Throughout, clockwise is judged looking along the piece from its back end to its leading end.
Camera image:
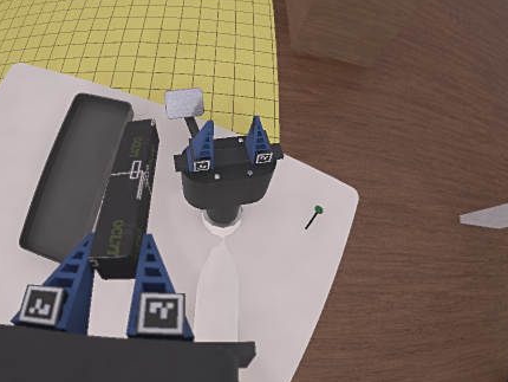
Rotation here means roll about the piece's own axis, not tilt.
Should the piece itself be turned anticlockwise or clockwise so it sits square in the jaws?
Clockwise
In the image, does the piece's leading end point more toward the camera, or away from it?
Away
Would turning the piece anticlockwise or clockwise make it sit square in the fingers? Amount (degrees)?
8 degrees clockwise
